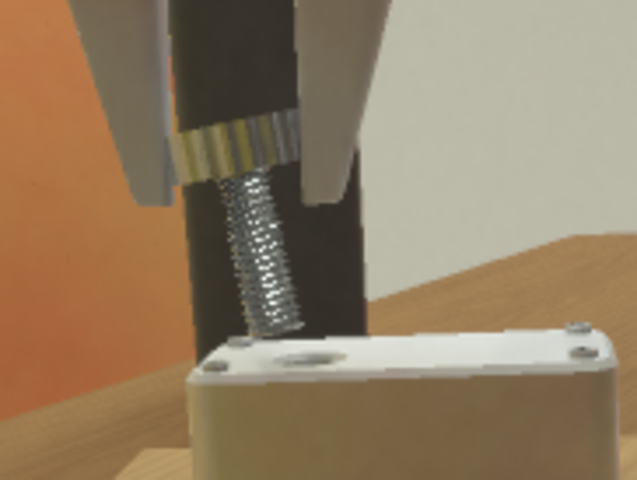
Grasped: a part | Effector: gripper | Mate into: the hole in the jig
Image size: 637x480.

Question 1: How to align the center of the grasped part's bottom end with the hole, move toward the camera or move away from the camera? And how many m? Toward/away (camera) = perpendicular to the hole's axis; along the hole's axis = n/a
Can't tell exactly from this view: probably between 0.0100 m toward and 0.0040 m away. A closer look or another angle would help.

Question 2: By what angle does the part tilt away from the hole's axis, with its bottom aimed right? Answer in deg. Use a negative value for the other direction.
8

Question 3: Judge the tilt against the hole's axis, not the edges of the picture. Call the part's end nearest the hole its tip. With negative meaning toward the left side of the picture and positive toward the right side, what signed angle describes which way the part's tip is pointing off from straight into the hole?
+8°
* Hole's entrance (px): (310, 358)
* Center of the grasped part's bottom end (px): (275, 331)
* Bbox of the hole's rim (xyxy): [278, 352, 341, 364]
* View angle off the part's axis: 83 deg
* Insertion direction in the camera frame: [0.07, 0.97, 0.22]
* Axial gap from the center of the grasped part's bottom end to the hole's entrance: 0.0046 m
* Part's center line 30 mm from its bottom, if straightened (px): (264, 158)
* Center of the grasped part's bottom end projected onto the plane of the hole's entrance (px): (277, 357)
